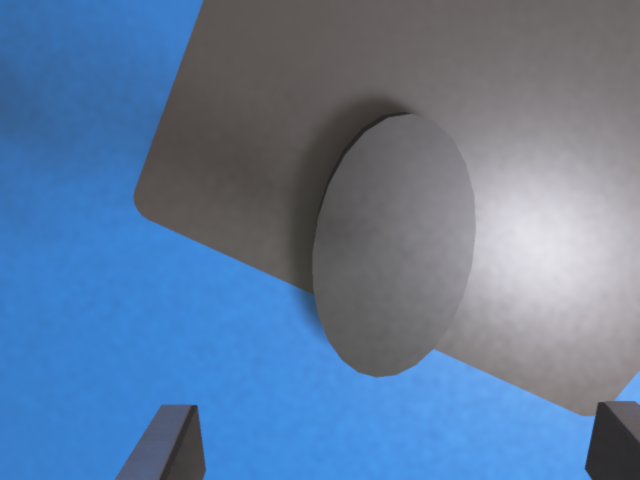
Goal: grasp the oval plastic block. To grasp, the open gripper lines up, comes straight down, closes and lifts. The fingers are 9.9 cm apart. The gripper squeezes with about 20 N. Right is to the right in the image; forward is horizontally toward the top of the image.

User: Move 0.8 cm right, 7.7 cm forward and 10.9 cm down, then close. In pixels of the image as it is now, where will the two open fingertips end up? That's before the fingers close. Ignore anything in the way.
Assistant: (274, 110) and (504, 105)

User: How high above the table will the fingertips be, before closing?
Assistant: 0.9 cm

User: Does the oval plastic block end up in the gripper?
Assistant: No
